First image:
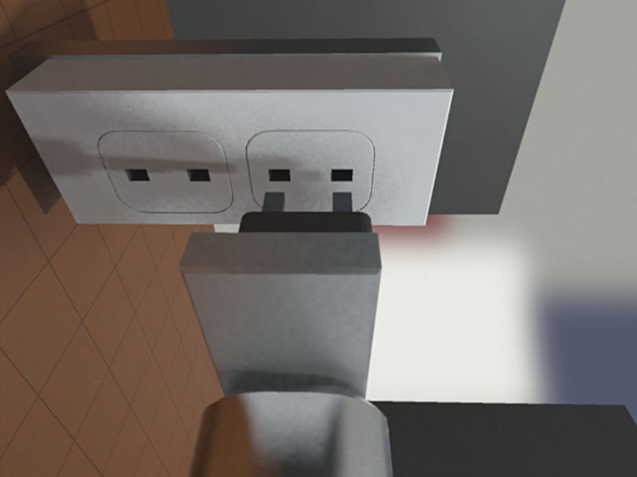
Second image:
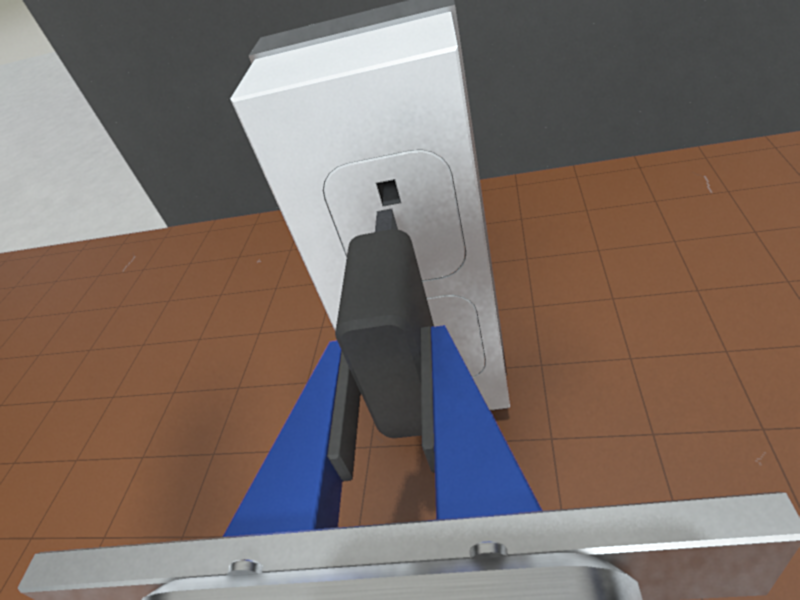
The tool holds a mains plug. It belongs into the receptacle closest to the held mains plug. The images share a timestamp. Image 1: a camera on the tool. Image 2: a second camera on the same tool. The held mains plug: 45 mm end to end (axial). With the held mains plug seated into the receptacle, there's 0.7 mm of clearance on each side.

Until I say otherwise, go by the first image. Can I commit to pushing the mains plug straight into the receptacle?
Yes. It's lined up and straight, so slide it straight in.
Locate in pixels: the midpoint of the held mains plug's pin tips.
(308, 195)
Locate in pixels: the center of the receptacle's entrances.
(310, 175)
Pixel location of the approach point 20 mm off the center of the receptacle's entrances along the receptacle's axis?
(308, 211)
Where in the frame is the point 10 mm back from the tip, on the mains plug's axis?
(307, 215)
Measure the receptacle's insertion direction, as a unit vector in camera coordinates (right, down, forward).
[0.03, -0.68, 0.73]
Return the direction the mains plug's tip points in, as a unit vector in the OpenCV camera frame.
[0.02, -0.68, 0.73]
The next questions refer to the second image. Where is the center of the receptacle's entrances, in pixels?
(398, 226)
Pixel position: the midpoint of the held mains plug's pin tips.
(397, 252)
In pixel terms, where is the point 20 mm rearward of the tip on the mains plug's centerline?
(395, 304)
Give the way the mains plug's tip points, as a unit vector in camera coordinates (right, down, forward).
[0.02, -0.68, 0.73]
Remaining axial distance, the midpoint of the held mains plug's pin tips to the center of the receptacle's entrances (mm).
11.9 mm
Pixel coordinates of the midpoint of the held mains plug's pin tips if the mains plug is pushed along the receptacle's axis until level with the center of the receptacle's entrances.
(398, 226)
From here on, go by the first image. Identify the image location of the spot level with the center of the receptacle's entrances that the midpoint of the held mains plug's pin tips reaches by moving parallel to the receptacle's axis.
(310, 175)
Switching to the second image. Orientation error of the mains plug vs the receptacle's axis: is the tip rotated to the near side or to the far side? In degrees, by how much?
0°
